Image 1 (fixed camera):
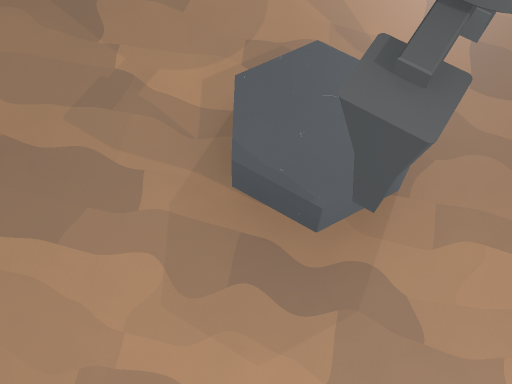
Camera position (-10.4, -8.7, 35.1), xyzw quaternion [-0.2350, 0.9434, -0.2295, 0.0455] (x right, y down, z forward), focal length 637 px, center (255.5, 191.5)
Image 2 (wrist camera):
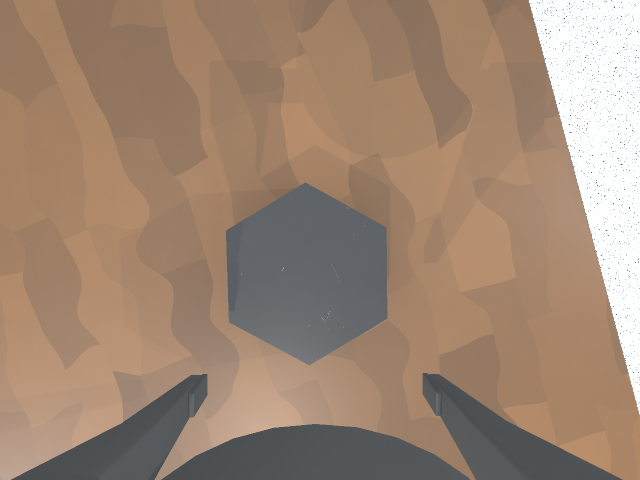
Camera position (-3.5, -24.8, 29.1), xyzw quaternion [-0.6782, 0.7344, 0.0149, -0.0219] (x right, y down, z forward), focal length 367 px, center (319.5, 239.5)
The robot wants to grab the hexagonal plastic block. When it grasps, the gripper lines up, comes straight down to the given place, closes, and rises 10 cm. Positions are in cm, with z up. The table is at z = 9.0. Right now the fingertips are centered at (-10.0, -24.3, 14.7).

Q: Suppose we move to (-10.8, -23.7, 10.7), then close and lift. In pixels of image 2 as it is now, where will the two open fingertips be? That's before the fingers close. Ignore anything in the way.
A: (220, 366) and (388, 365)

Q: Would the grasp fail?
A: Yes.
